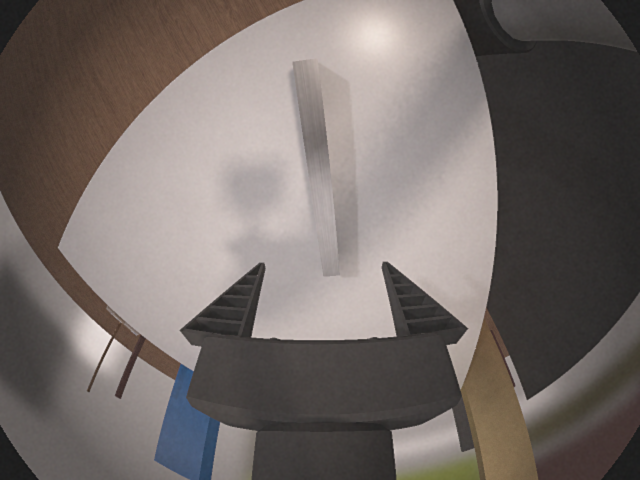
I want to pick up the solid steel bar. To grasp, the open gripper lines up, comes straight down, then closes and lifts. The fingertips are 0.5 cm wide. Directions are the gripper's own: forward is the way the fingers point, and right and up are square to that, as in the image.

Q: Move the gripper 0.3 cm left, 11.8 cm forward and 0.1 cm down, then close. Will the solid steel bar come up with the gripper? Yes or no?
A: Yes
